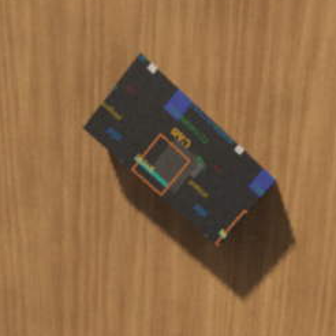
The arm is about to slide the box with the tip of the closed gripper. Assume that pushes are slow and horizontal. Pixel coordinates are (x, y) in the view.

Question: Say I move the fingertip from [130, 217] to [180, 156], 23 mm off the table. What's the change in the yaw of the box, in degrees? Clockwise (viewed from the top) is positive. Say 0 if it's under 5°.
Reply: 0
